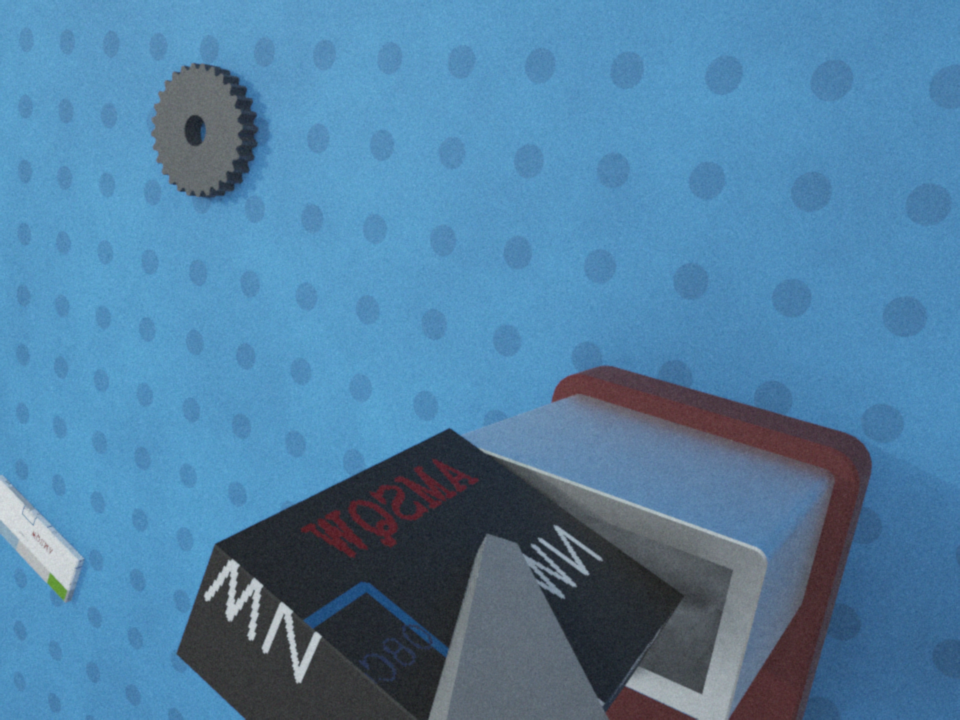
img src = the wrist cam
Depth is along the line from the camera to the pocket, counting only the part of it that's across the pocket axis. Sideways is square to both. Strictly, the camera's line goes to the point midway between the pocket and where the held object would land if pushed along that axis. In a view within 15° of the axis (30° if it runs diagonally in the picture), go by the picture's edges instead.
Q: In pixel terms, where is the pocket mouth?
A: (574, 574)
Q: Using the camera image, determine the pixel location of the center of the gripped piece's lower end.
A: (537, 550)
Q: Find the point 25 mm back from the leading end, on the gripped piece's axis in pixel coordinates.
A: (472, 604)
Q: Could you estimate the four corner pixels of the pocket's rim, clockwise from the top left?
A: (460, 467), (733, 569), (702, 694), (442, 578)
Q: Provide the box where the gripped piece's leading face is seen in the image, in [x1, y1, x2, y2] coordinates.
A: [411, 427, 685, 679]
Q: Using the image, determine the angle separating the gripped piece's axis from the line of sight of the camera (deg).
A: 35
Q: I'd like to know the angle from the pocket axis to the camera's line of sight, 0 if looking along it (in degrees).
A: 32
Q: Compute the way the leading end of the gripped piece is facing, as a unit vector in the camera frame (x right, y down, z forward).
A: [0.49, -0.20, 0.85]
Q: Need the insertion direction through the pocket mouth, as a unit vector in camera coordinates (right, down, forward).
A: [0.52, -0.12, 0.85]
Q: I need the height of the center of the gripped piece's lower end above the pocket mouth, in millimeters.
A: 2.3
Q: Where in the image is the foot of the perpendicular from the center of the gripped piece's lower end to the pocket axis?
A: (569, 578)
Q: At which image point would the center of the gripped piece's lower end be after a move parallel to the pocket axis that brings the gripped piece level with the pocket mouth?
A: (543, 546)
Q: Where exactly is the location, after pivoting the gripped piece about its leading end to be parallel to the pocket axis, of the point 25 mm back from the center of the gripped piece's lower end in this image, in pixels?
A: (469, 593)
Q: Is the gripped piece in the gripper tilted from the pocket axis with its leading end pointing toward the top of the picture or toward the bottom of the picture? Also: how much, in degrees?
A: 4° up
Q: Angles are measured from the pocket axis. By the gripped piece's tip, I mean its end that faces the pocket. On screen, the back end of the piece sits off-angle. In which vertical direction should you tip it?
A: Up
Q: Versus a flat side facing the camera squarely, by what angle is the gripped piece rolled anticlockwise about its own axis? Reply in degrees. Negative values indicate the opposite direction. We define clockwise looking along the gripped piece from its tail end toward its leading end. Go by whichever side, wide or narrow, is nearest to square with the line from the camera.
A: 18
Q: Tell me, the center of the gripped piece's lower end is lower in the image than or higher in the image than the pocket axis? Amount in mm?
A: 7.6 mm higher
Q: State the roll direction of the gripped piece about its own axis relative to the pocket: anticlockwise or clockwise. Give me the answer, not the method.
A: Clockwise
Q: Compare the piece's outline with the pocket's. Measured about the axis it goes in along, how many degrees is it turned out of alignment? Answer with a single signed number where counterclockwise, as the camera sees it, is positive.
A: -18 degrees
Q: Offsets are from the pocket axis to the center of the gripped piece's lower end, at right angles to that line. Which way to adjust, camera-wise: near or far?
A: Near.
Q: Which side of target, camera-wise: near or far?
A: Far.
